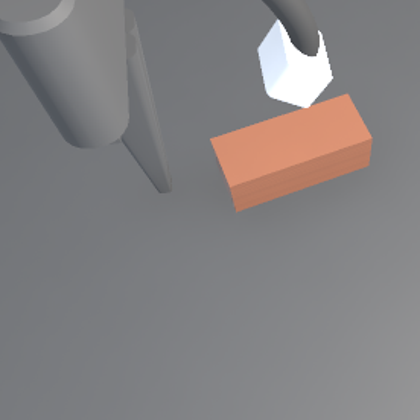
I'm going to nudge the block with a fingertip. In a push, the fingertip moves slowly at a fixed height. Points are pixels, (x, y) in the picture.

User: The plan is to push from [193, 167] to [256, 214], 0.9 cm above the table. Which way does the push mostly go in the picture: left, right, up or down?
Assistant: right

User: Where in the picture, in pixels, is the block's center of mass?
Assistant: [292, 152]

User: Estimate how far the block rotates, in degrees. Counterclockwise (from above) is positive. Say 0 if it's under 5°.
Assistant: 22
